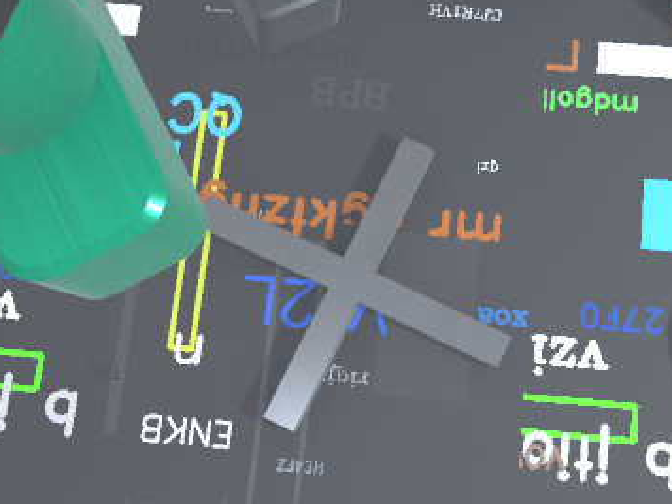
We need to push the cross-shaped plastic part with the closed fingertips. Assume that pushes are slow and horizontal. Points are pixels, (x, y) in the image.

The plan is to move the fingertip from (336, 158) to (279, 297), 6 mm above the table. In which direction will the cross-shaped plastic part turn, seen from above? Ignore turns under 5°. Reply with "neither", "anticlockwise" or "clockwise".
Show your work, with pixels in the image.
In the image, it goes mostly down.
The center of mass is at (352, 280).
The push's line passes left of the center of mass.
Pushing down, left of the center of mass, turns it counterclockwise.
Answer: anticlockwise
